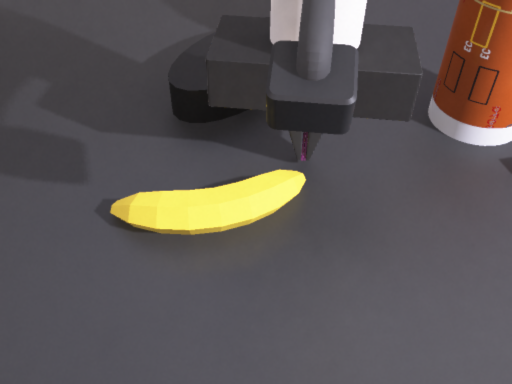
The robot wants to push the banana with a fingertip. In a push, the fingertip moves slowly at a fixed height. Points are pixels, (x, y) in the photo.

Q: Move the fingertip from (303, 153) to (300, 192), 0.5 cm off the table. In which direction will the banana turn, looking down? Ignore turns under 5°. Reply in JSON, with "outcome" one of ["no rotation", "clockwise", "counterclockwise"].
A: {"outcome": "clockwise"}
